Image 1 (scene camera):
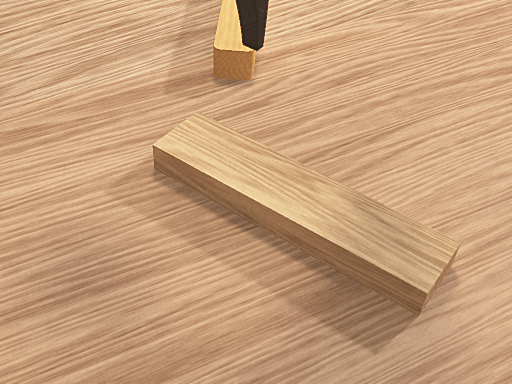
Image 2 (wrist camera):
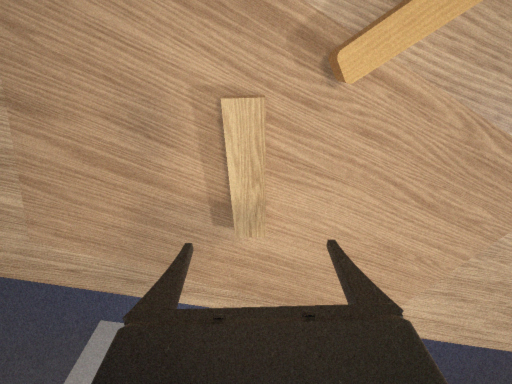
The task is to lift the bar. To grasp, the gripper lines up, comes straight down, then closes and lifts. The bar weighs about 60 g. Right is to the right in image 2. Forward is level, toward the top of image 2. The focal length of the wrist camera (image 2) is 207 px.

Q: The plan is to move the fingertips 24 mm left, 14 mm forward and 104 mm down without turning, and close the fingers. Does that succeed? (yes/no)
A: yes

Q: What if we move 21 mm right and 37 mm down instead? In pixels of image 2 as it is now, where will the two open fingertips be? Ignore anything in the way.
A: (231, 209) and (339, 206)

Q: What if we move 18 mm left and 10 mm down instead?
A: (169, 234) and (295, 231)

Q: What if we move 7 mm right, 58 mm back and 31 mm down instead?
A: (219, 266) and (311, 263)

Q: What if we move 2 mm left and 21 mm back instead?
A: (195, 267) and (318, 264)

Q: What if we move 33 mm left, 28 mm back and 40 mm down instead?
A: (170, 233) and (268, 231)

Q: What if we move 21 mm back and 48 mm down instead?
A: (210, 221) and (305, 219)

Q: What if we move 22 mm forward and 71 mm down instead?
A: (208, 164) and (306, 162)
